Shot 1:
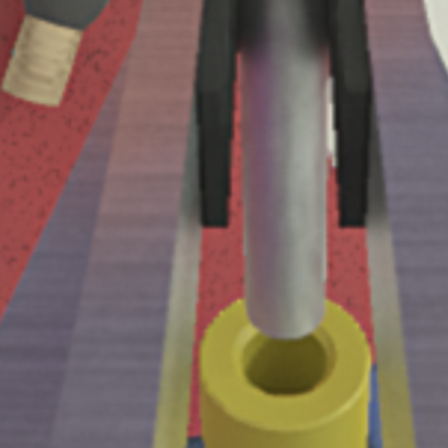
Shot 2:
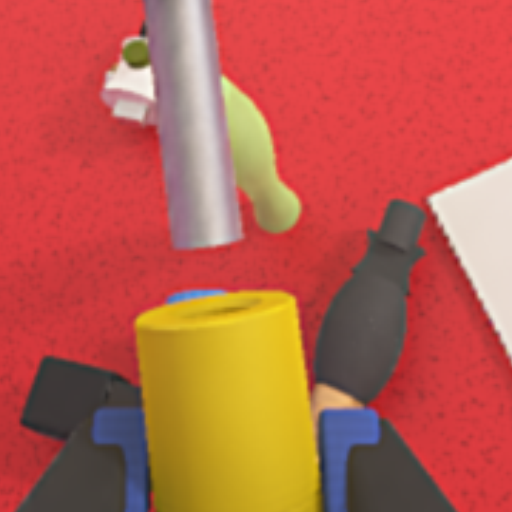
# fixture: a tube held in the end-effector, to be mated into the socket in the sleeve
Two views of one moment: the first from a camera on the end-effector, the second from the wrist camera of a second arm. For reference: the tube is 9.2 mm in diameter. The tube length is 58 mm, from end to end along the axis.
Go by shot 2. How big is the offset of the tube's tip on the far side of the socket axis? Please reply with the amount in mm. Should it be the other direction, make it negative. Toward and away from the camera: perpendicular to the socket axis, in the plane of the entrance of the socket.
-0.1
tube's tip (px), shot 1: (285, 306)
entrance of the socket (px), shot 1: (284, 353)
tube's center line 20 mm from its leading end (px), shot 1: (284, 173)
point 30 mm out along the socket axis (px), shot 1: (283, 158)
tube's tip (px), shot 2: (207, 242)
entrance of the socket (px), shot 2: (215, 307)
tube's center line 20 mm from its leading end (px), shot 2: (188, 87)
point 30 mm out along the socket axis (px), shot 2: (186, 71)
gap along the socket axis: 7.9 mm
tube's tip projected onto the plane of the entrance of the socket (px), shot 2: (215, 307)
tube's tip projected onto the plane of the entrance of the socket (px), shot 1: (285, 354)

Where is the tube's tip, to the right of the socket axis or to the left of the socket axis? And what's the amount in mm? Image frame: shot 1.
0.1 mm right
